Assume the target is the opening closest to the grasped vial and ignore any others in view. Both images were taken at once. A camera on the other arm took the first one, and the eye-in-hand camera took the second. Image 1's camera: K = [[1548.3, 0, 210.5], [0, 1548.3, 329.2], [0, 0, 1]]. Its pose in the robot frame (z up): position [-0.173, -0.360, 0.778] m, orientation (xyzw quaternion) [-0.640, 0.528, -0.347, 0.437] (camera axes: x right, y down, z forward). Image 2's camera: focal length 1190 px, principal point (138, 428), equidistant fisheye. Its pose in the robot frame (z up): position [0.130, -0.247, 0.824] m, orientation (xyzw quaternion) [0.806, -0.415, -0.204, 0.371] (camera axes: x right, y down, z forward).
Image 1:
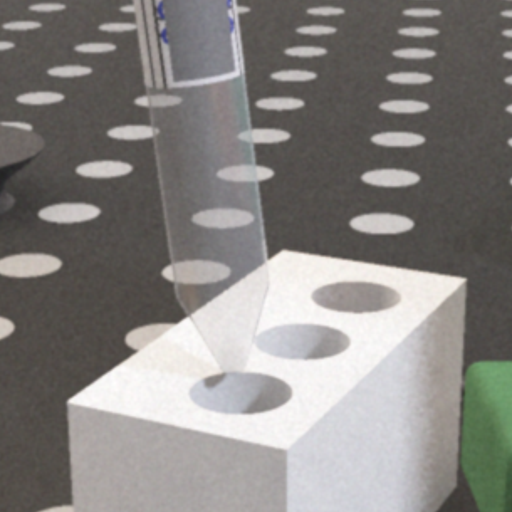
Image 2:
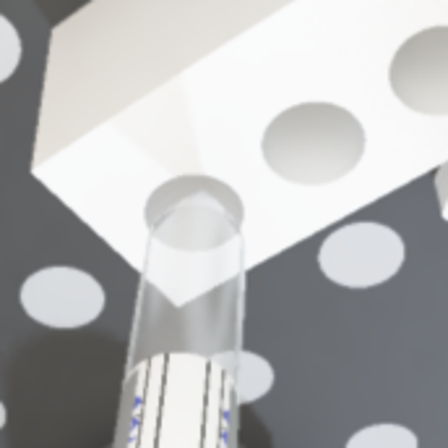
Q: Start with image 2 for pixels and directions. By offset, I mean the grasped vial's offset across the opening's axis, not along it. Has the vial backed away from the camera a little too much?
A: No
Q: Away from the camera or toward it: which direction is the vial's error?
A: Toward the camera.
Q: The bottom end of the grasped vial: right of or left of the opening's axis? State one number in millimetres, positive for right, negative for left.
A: 1
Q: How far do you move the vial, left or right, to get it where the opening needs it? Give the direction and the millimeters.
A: 1 mm left
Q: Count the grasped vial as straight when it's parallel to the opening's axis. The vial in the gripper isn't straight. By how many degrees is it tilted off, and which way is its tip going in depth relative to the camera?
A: 7°, tip away from the camera
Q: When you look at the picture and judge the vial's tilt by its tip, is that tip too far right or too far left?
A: The tip is too far right.
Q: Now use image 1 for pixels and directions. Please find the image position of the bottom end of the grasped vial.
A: (233, 369)
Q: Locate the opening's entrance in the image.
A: (240, 392)
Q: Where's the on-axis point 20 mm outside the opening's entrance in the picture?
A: (239, 267)
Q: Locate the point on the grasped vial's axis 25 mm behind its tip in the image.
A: (212, 211)
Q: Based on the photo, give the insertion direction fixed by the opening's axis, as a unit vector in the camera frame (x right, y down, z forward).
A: [0.02, 0.93, 0.38]
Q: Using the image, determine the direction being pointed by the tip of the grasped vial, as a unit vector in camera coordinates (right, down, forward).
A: [0.13, 0.94, 0.31]
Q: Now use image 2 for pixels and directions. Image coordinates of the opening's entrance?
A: (194, 214)
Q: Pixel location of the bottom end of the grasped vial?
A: (201, 199)
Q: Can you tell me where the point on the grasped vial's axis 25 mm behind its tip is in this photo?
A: (190, 299)
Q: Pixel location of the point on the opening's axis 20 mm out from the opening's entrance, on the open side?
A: (195, 303)
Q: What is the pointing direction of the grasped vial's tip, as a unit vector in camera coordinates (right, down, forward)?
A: [0.10, -0.69, 0.72]
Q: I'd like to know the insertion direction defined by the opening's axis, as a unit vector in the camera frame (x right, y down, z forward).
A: [0.02, -0.77, 0.64]
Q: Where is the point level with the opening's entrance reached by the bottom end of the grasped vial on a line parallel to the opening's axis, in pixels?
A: (200, 191)
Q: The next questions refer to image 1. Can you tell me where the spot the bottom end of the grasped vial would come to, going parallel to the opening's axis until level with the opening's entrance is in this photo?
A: (234, 380)
